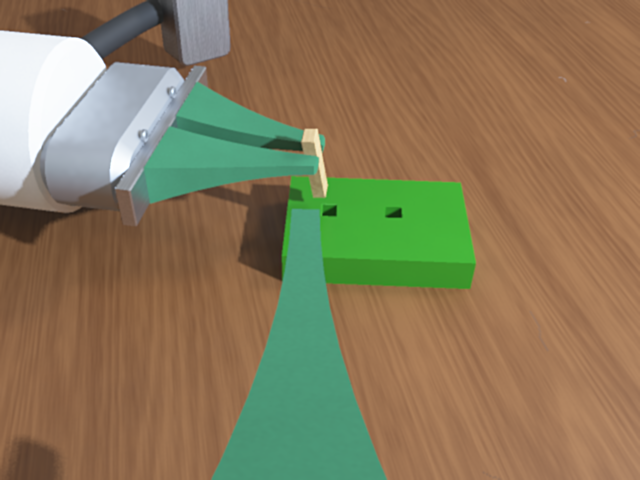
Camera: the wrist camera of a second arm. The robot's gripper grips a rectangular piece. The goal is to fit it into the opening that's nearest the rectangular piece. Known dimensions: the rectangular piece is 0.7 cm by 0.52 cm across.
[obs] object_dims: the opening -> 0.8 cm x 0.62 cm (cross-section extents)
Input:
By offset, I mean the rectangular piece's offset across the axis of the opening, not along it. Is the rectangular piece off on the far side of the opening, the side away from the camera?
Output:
Yes
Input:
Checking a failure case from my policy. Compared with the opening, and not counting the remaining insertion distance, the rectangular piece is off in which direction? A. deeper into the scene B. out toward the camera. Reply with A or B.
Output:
A
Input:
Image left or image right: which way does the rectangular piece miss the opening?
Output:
Image left
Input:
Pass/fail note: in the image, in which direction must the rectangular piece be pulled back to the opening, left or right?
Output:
Right
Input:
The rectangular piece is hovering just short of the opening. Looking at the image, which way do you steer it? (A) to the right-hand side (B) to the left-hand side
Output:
A
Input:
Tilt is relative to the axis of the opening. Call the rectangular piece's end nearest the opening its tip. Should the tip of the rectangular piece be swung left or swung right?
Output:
It should be swung left.
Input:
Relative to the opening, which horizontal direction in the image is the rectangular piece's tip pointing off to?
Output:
Right
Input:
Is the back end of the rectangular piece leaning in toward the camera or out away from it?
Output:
toward
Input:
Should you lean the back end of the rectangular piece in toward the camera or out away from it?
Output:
away
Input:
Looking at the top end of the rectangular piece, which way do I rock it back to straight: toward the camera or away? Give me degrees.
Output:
Away from the camera, 14.1°
